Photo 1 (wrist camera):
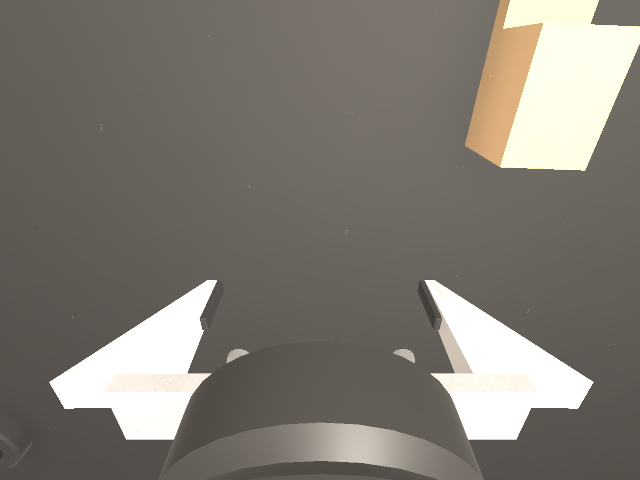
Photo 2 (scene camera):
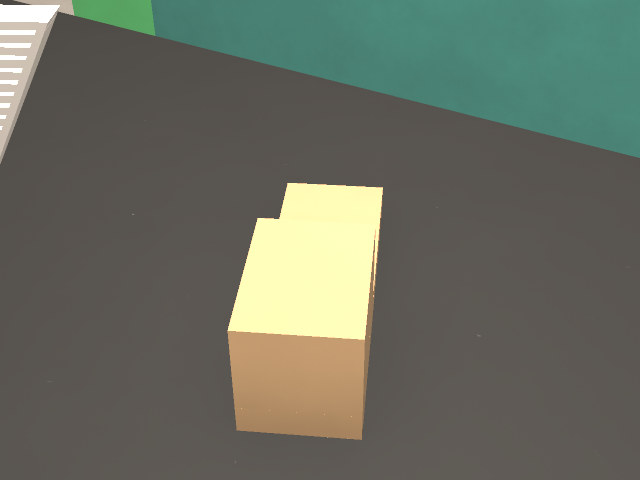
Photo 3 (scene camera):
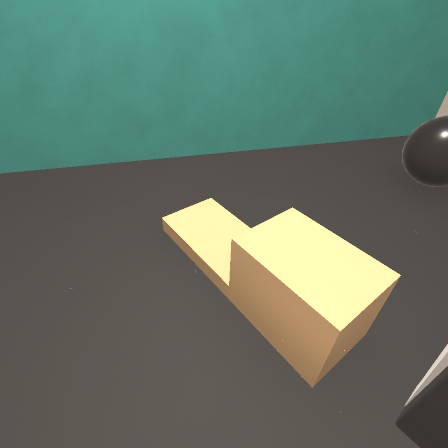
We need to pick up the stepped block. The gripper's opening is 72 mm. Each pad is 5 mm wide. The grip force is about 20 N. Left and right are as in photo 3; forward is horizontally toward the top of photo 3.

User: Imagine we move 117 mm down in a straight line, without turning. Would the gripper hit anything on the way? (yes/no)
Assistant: no
